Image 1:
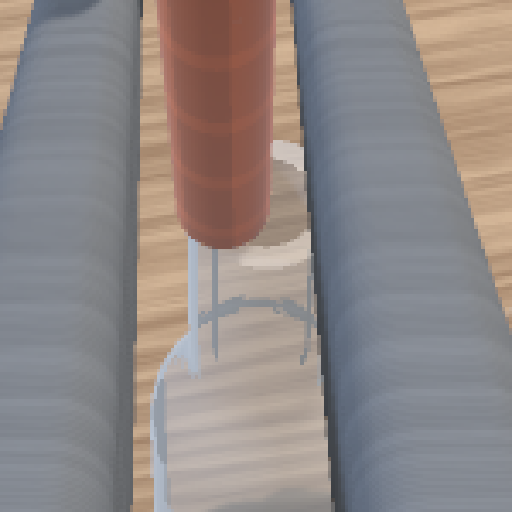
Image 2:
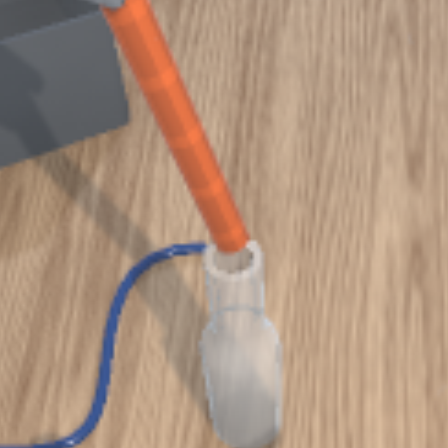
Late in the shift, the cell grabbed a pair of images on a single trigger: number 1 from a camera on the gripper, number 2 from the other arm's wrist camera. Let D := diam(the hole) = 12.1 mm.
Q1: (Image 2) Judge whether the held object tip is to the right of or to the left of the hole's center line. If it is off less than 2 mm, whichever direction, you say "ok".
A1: ok

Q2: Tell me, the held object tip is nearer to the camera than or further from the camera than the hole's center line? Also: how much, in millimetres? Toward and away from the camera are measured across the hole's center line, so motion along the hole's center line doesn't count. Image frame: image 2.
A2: Further, 4.9 mm

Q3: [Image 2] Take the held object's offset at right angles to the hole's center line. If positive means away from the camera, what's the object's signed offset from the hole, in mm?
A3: +4.9 mm

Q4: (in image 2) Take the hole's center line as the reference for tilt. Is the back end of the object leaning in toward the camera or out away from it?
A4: away
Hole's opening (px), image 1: (264,201)
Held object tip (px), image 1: (222,203)
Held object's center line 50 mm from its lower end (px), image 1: (217,31)
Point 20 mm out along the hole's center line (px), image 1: (267,92)
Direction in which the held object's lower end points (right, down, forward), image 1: [0.03, 0.48, 0.87]
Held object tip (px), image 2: (232,240)
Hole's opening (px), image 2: (232,257)
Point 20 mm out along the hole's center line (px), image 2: (228,208)
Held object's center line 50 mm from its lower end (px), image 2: (164,91)
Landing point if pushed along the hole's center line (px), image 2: (232,244)
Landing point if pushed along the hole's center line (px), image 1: (222,211)
